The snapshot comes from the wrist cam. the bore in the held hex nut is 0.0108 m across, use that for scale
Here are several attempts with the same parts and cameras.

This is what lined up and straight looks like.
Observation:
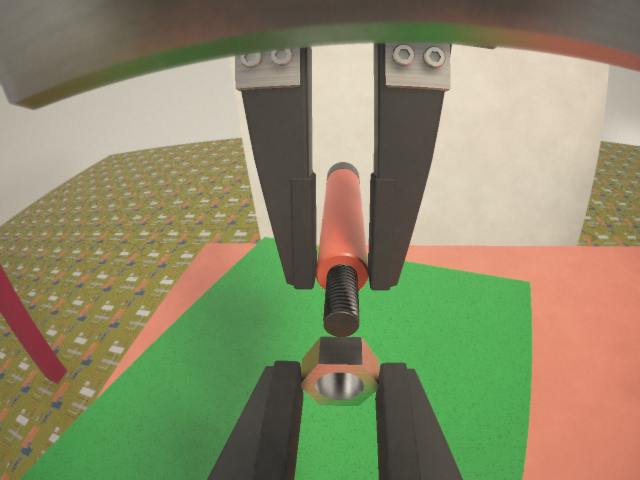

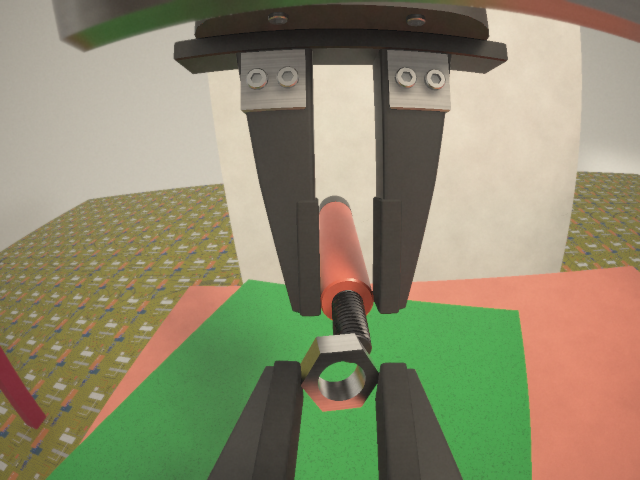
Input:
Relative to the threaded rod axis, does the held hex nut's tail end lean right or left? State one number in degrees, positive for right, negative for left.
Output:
8
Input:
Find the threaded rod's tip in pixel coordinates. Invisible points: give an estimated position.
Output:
(353, 350)

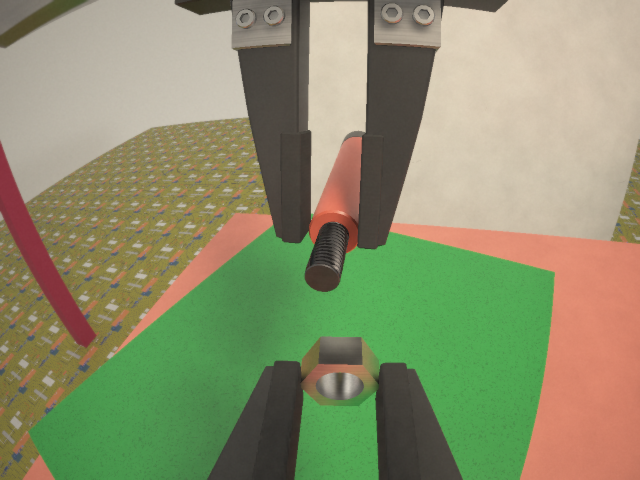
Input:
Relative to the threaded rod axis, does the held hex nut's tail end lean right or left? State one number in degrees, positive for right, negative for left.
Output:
6
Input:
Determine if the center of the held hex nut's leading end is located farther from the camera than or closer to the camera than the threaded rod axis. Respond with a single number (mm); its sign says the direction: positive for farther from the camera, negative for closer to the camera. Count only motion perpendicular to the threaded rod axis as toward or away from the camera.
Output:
7
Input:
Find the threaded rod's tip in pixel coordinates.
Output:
(321, 279)

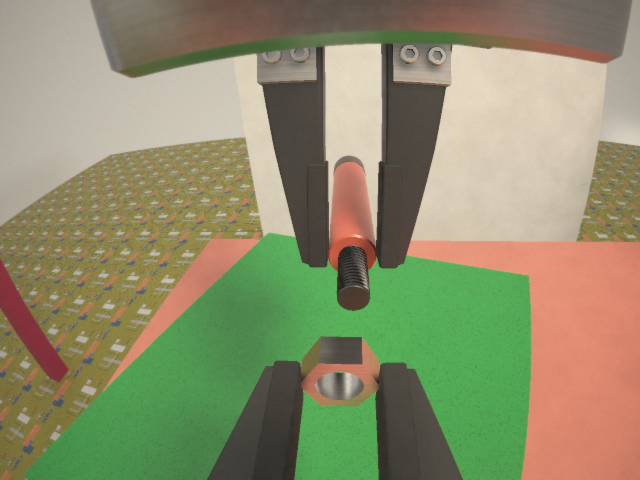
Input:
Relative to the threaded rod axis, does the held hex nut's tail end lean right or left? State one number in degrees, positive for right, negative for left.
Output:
-1
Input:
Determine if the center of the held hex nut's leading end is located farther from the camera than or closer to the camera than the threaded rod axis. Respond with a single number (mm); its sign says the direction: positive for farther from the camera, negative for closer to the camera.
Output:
0
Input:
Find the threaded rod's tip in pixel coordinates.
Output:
(353, 299)

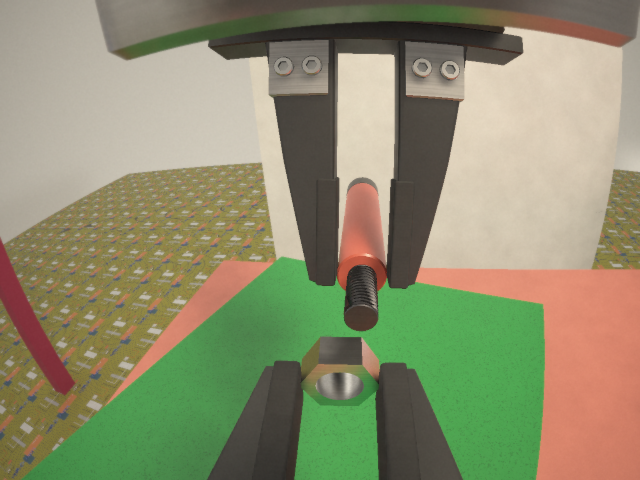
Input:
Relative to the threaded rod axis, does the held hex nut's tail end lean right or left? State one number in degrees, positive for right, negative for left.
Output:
3
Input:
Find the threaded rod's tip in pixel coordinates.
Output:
(360, 318)

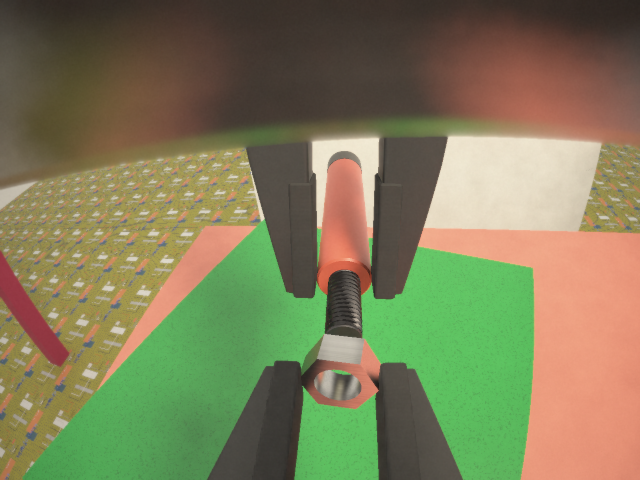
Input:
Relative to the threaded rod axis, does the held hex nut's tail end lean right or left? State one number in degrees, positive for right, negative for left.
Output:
-8
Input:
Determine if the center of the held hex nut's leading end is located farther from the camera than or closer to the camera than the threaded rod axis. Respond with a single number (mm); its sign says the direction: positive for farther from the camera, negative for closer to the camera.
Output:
0
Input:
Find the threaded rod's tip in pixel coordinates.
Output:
(343, 338)

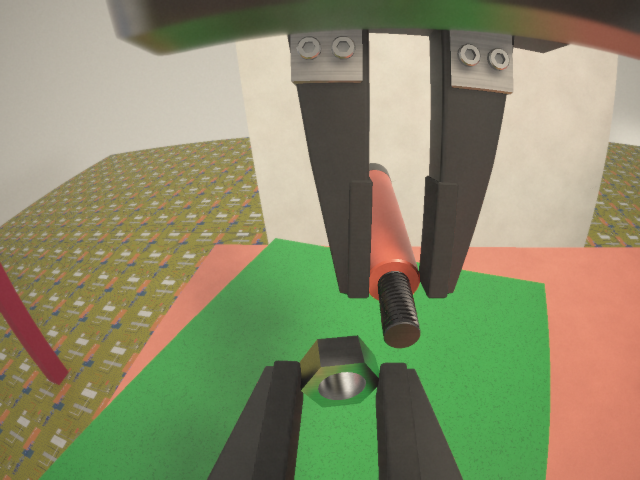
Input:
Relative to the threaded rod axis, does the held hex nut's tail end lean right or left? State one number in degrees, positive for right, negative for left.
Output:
9
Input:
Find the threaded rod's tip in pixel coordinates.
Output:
(402, 336)

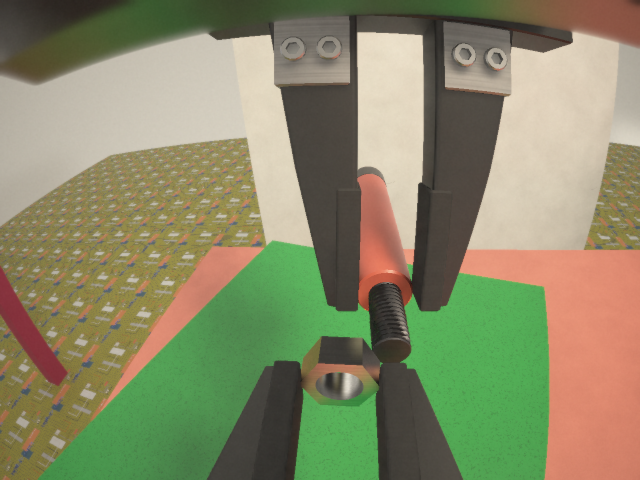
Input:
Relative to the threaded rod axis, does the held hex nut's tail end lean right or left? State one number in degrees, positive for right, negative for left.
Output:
-2
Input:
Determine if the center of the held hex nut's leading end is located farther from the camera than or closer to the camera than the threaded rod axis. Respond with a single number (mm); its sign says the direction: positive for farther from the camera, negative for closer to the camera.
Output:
0
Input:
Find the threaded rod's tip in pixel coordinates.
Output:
(392, 352)
